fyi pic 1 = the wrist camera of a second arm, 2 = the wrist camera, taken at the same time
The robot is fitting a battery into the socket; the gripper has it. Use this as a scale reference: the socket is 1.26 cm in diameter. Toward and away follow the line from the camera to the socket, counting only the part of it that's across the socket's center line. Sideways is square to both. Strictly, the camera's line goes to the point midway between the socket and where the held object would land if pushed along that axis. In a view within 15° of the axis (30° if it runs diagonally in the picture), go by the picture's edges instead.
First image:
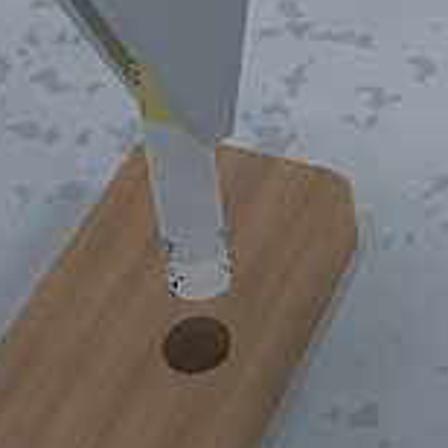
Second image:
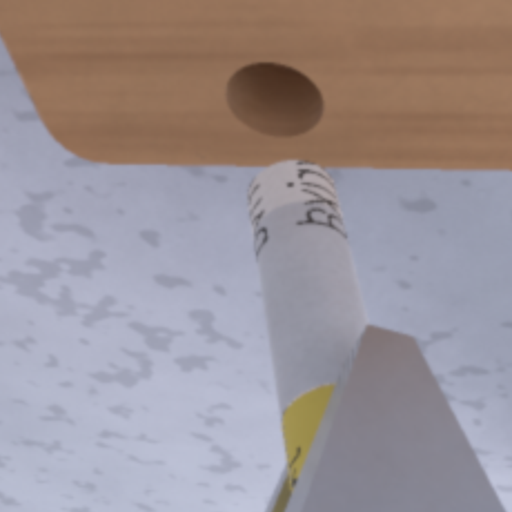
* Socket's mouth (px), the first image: [196, 344]
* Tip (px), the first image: [201, 284]
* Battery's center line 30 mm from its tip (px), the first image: [175, 124]
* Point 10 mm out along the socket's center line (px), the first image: [184, 312]
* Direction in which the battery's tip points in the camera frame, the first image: [0.03, 0.83, 0.56]
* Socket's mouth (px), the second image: [274, 101]
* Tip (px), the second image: [290, 192]
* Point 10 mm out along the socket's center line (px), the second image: [259, 158]
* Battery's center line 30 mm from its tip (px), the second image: [330, 392]
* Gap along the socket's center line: 13.7 mm
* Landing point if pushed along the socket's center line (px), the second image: [309, 112]
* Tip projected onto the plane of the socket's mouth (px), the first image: [216, 329]
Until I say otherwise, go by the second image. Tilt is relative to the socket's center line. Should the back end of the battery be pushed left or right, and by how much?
Left, 15.4°
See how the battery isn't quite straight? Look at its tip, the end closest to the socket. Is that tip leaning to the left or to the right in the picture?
Left
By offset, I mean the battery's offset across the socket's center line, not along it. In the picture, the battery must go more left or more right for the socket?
More left
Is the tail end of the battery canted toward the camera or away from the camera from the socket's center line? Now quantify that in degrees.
Toward, 10.9°
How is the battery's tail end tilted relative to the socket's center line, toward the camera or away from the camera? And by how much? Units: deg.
Toward, 10.9°
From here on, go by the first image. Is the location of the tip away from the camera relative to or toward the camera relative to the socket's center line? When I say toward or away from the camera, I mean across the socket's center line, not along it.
Away
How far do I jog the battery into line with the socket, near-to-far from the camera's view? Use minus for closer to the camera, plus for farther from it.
-1.7 mm
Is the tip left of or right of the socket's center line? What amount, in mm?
Right, 4.2 mm
